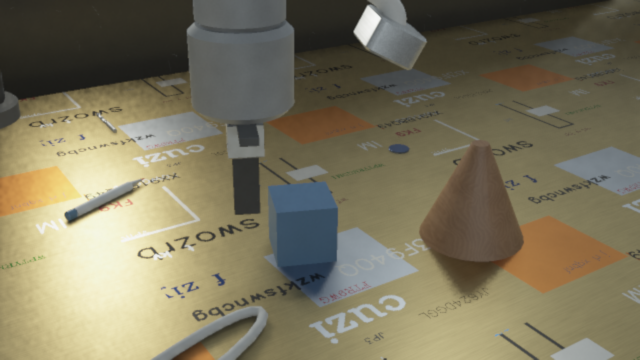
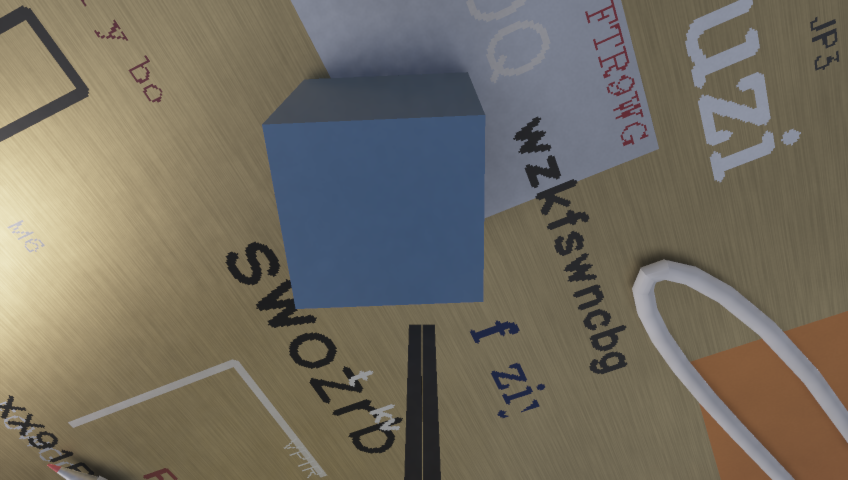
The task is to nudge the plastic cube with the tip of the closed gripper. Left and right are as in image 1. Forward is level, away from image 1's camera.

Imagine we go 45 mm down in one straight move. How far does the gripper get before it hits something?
About 39 mm
